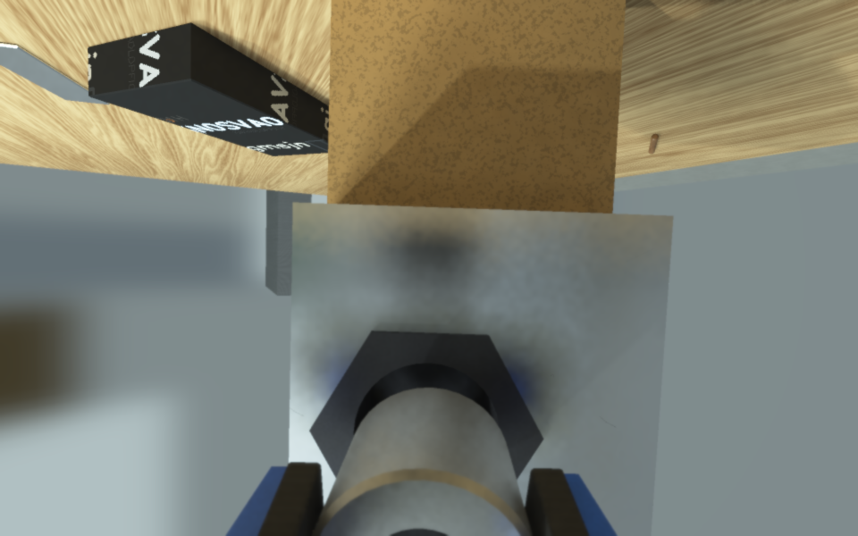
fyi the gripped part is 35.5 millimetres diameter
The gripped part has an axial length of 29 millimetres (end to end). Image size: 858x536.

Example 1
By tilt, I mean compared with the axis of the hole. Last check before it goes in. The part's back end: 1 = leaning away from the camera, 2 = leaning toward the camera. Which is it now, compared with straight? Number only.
1

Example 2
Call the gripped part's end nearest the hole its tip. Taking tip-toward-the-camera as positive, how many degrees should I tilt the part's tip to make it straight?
-3 degrees

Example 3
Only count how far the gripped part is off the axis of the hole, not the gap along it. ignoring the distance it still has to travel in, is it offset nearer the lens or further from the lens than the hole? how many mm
further from the lens, 0.9 mm

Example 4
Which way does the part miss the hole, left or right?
right

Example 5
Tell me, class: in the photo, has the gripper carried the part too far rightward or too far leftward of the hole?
It has carried it too far rightward.

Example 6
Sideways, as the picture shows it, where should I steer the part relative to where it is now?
Further left

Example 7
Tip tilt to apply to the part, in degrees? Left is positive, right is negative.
+2°
